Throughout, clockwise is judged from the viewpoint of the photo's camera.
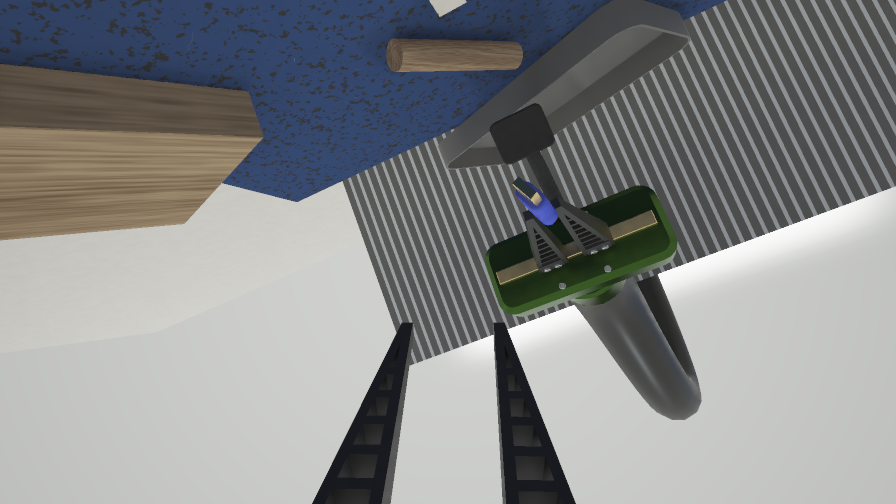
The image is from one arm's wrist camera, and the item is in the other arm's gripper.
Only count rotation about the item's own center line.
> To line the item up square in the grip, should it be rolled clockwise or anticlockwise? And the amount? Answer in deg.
Clockwise, 26°
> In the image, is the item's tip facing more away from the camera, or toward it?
Toward
